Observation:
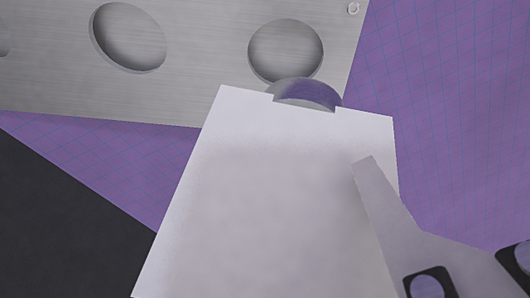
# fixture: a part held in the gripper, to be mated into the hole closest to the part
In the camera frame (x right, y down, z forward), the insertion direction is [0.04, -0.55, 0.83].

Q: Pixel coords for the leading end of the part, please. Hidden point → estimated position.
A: (302, 103)
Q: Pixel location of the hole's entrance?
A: (285, 55)
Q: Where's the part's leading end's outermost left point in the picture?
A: (265, 100)
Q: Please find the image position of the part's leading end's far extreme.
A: (304, 126)
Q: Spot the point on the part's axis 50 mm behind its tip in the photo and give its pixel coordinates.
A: (277, 254)
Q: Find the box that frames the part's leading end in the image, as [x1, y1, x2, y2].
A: [264, 76, 342, 126]
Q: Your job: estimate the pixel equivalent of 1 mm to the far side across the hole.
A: 2.1
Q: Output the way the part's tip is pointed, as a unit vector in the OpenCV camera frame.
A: [0.20, -0.75, 0.63]
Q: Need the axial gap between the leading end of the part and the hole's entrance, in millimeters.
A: 25.5 mm
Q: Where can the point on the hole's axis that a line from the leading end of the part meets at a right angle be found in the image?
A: (285, 87)
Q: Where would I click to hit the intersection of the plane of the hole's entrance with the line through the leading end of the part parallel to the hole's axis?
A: (299, 70)
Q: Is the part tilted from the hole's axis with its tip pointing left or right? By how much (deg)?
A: right, 11 degrees
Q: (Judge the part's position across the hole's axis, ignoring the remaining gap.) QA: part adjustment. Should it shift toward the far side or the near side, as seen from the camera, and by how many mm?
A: Near side, 7.6 mm
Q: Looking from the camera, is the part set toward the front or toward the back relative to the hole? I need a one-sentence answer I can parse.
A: It is set toward the back.
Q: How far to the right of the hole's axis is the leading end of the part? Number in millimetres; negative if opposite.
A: 6.0
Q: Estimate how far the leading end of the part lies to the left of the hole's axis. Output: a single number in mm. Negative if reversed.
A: -6.0
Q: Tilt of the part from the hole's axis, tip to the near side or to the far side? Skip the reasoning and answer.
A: near side
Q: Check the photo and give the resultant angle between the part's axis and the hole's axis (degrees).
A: 19 degrees
